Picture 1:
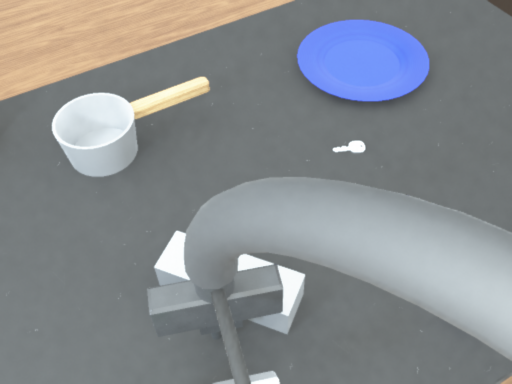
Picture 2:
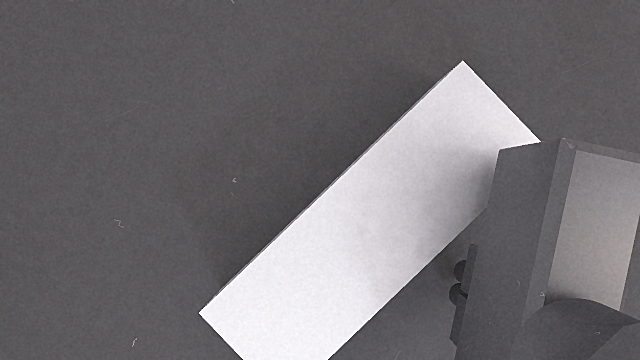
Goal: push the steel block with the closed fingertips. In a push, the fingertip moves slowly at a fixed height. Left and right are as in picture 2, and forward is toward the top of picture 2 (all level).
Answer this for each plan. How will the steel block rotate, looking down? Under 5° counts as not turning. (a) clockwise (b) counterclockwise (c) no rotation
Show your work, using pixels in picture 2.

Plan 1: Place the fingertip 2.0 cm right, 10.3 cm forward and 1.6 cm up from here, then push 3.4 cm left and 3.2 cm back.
Center of mass: [368, 226]
Path: [510, 89] to [443, 152]
The line of the push goes through the center of mass.
That leaves almost no lever to turn it.
Answer: c
